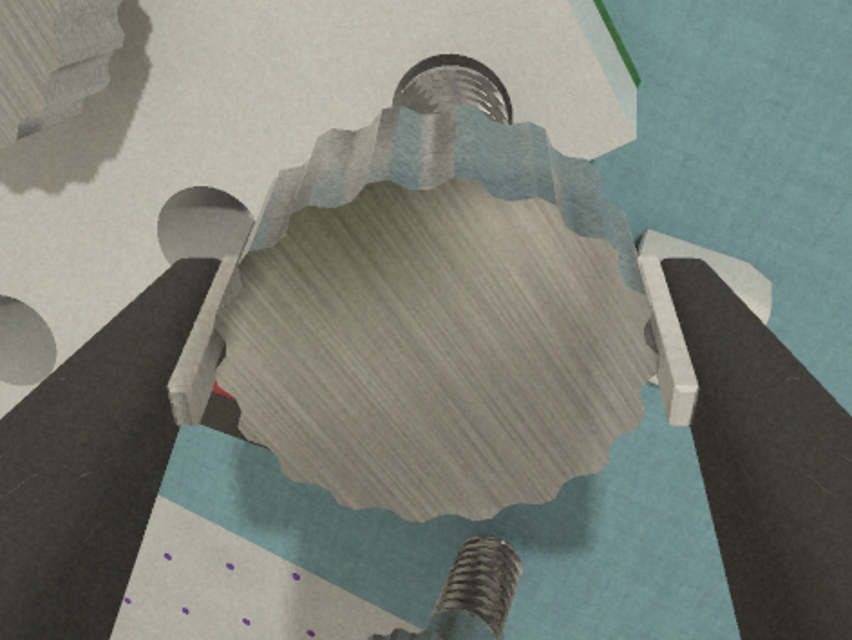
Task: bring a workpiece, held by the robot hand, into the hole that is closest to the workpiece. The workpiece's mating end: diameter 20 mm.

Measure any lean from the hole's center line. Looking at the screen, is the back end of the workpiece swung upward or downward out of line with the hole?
downward

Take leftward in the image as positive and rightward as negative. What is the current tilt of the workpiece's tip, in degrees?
9°

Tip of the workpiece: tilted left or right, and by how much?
Left by 9°

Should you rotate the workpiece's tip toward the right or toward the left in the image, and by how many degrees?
Toward the right, 9°
